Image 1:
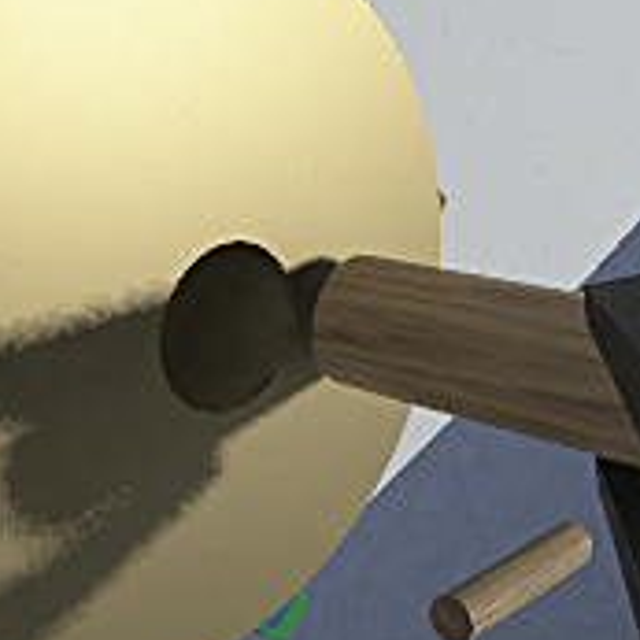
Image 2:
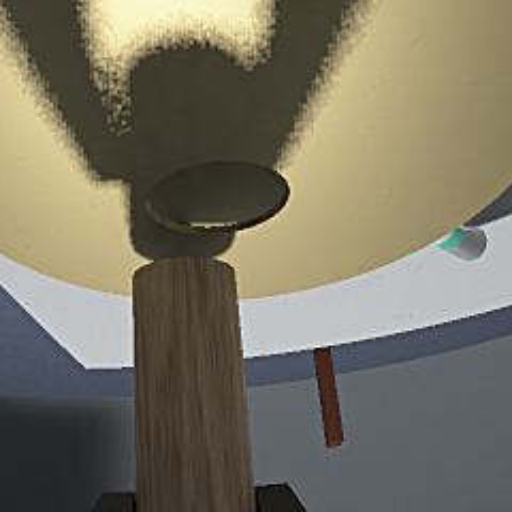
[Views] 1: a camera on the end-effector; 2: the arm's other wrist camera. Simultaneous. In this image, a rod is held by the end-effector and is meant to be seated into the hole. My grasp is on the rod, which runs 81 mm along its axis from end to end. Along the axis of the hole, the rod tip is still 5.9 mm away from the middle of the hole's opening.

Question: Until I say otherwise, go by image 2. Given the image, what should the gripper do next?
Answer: Swing the rod's tail end 3° closer to the camera, pivoting on its leading end. Shift the rod 7.3 mm right and 19.1 mm closer to the camera. Then slide it straight in.
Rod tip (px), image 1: [356, 319]
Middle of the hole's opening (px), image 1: [230, 328]
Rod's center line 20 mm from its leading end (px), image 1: [463, 344]
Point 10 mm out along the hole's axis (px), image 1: [277, 344]
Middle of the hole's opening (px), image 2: [218, 201]
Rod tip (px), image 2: [183, 276]
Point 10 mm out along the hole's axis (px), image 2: [222, 251]
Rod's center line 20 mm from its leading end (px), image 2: [189, 373]
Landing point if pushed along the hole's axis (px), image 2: [182, 250]
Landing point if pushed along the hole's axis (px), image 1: [329, 312]
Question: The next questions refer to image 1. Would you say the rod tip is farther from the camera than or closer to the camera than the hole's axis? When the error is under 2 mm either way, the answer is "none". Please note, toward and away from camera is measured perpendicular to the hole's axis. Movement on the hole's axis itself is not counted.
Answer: Farther
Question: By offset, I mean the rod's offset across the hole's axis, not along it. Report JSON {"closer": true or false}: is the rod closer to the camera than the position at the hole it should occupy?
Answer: {"closer": false}
